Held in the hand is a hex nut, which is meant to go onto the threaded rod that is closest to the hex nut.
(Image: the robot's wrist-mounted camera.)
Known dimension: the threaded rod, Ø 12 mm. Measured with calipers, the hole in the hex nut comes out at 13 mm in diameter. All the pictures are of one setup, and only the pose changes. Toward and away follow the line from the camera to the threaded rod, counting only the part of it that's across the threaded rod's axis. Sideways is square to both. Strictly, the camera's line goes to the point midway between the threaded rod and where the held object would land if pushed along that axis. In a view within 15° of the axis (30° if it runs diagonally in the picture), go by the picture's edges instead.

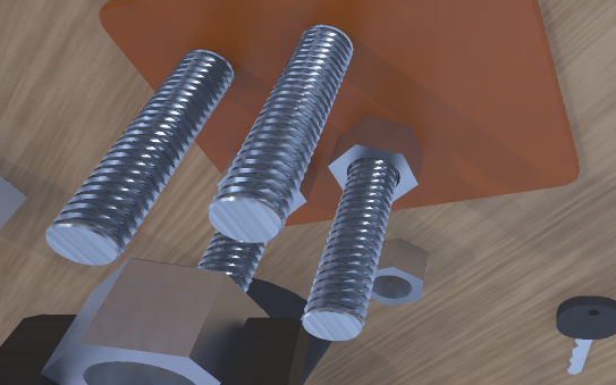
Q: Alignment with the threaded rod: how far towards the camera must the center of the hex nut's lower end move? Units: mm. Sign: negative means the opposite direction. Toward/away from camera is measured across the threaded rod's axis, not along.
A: -3.6
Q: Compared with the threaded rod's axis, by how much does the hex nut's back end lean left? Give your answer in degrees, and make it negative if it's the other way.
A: -1
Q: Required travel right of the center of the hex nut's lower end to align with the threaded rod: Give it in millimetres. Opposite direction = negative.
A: 2.6
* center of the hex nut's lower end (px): (184, 302)
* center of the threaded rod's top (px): (244, 222)
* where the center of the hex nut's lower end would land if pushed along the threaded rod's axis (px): (233, 204)

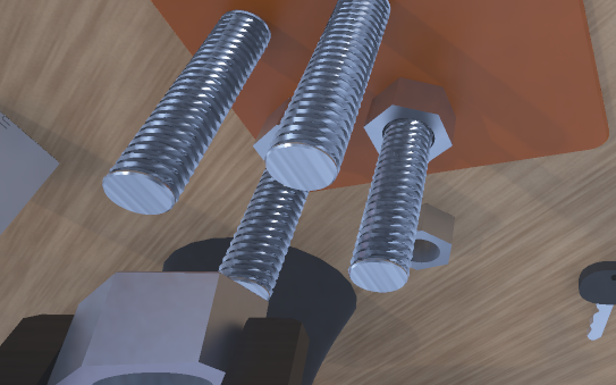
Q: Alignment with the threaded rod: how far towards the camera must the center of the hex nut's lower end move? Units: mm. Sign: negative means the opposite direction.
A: 4.8
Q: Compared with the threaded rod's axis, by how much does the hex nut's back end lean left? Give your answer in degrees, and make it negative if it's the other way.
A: -11
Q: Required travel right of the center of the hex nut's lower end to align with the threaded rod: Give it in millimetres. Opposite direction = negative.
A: 8.1
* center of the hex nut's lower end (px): (178, 300)
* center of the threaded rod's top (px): (300, 169)
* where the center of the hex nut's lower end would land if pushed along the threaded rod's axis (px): (243, 169)

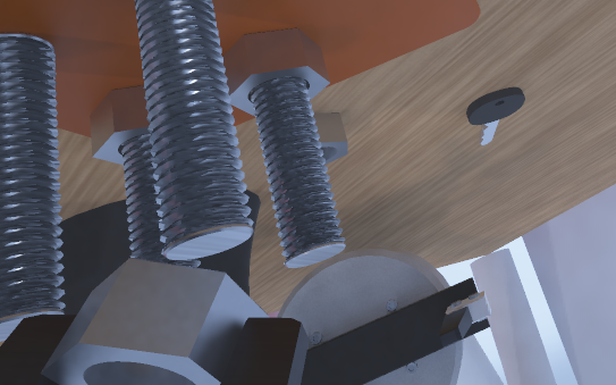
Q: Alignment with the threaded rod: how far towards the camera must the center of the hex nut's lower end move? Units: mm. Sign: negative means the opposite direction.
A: -2.0
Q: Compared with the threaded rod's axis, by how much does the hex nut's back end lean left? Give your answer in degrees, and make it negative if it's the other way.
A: 29
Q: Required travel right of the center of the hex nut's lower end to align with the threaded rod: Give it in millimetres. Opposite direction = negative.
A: 4.0
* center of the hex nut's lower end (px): (184, 302)
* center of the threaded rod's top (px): (210, 245)
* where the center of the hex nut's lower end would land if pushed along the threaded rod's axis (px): (177, 249)

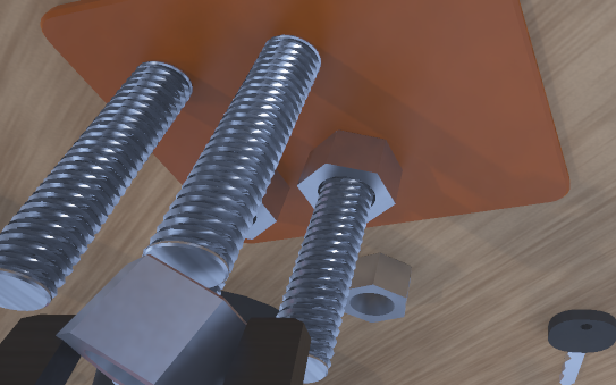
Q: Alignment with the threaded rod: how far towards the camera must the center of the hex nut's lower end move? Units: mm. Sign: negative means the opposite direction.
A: -3.4
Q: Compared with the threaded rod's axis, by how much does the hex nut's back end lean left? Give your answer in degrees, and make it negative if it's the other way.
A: 17
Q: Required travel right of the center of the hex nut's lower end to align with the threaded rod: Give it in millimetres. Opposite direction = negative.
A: -3.4
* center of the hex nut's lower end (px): (197, 303)
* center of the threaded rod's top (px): (185, 268)
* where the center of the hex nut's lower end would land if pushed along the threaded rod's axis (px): (215, 264)
